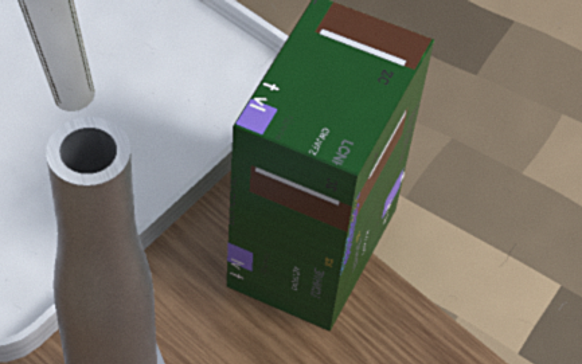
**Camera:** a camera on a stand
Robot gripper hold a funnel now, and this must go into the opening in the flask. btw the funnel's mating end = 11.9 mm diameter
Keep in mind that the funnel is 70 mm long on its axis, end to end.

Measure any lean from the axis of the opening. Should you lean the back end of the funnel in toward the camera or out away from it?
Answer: toward

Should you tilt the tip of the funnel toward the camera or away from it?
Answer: away

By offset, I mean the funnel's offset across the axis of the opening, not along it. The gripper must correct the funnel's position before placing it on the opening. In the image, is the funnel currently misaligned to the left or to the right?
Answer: To the left

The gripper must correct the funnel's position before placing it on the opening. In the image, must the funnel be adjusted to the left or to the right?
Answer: To the right

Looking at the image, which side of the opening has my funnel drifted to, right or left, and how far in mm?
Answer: Left, 1.7 mm

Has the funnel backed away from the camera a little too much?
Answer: Yes

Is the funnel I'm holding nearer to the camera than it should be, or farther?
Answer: It's farther than it should be.

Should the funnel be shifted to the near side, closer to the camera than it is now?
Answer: Yes

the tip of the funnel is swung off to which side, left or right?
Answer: right
